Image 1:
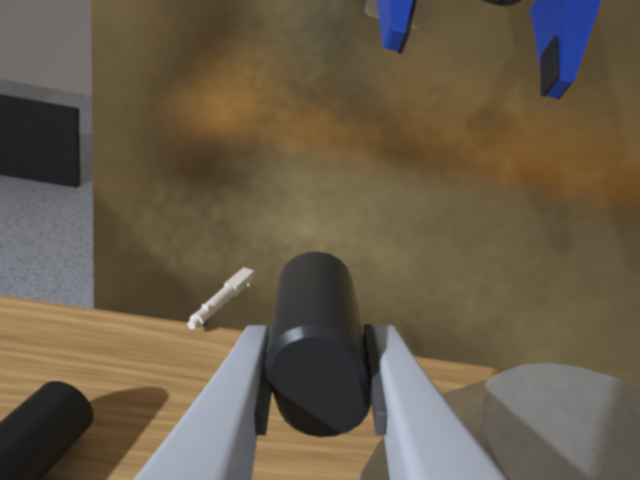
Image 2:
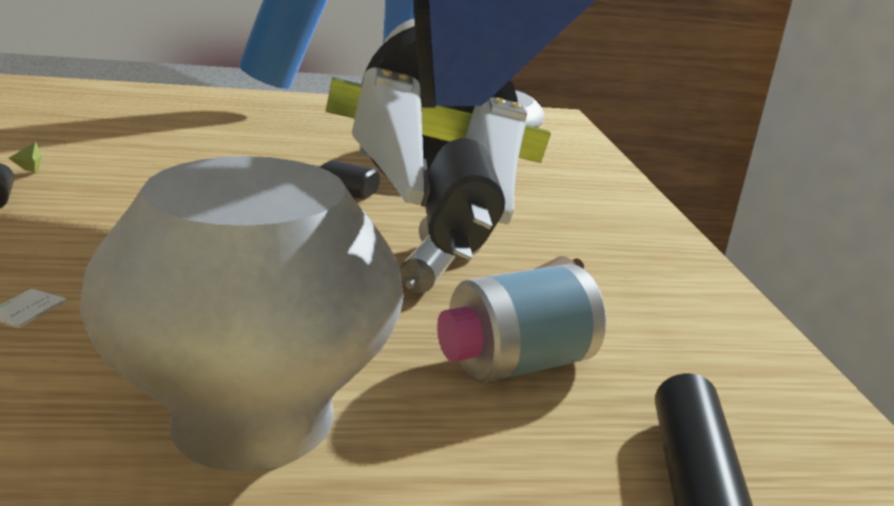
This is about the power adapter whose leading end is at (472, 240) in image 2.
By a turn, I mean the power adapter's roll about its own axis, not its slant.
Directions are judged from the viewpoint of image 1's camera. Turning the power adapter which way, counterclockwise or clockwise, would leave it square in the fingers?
clockwise
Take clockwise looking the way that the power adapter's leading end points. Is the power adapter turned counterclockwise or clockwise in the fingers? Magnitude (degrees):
14 deg counterclockwise
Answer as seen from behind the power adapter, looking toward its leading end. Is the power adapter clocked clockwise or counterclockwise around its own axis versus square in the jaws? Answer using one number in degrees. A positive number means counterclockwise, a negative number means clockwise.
14
